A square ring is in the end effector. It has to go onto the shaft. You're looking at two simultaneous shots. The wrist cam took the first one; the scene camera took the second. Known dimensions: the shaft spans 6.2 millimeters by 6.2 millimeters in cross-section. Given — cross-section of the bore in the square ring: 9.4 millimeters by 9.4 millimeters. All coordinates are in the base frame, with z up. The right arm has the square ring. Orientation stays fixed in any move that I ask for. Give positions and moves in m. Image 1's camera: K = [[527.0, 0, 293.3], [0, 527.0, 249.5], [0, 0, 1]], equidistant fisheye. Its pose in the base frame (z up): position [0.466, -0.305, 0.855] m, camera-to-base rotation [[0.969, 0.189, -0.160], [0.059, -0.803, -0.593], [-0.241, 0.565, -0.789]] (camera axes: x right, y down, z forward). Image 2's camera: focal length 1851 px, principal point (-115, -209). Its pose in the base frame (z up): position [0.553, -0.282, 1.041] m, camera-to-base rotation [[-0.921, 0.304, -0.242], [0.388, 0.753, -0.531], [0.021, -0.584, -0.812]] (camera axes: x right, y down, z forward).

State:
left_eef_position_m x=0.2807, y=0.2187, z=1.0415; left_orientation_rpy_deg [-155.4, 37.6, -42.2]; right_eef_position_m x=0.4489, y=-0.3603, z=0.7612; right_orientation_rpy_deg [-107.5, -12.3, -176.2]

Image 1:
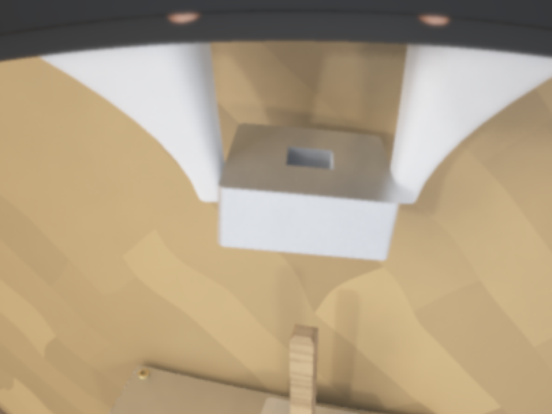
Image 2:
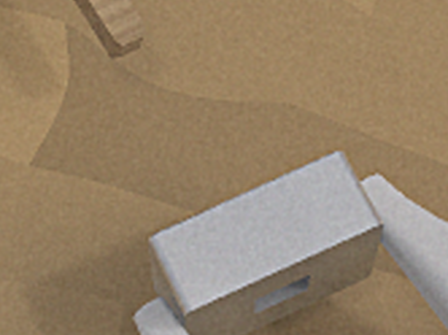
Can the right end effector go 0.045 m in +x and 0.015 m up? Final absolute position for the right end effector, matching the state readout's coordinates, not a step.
x=0.4939, y=-0.3603, z=0.7762
